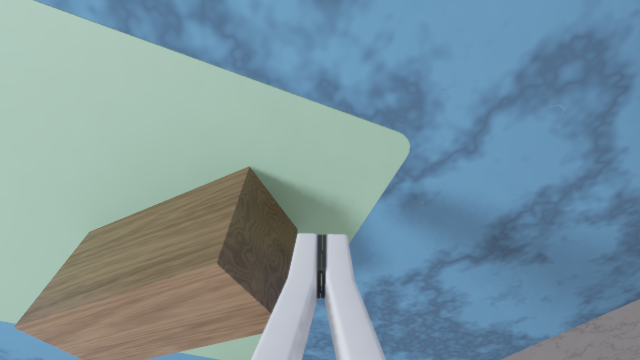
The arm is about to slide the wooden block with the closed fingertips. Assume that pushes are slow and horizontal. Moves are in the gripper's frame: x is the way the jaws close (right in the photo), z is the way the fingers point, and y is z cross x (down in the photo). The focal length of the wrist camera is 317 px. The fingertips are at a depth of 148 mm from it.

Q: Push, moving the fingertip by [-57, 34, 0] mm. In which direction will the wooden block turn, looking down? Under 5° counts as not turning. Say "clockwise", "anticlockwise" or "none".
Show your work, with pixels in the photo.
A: The push goes from [322, 249] to [214, 288].
In the photo, it goes mostly left.
The center of mass is at [172, 272]. Projected to the push's height, it's at [155, 310].
The push's line passes through the center of mass.
Pushing left, through the center of mass, slides it with almost no turn.
Answer: none

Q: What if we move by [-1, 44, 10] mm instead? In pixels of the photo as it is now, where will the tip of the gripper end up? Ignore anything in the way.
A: [319, 284]

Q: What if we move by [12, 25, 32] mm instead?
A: [342, 234]

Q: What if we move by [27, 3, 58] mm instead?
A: [368, 179]

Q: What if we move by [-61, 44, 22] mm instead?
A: [221, 265]
